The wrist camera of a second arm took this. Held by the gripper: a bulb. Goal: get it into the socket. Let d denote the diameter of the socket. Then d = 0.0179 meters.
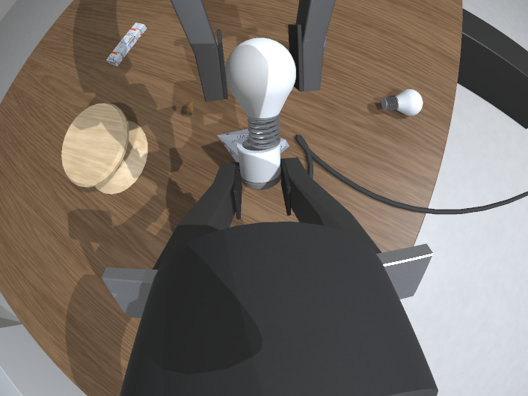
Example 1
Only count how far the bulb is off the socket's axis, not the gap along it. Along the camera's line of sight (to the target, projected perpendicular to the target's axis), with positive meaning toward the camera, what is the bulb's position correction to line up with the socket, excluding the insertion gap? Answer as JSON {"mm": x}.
{"mm": -2.5}

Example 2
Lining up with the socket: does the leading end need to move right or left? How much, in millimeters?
left, 3.6 mm

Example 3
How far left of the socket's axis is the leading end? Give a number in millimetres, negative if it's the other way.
-3.6

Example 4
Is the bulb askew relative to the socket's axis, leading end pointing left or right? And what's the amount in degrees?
0°

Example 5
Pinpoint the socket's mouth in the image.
(258, 143)

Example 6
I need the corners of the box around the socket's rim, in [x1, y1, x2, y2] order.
[242, 136, 274, 150]

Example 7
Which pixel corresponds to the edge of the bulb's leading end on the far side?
(264, 136)

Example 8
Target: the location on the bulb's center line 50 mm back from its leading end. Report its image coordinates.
(258, 48)

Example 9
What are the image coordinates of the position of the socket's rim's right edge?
(274, 142)

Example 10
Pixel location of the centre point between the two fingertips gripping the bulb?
(261, 90)

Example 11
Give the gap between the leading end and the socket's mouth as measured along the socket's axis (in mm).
1.3 mm

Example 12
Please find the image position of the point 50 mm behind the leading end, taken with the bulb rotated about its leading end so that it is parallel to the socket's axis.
(258, 48)

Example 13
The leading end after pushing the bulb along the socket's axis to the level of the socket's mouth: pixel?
(265, 144)
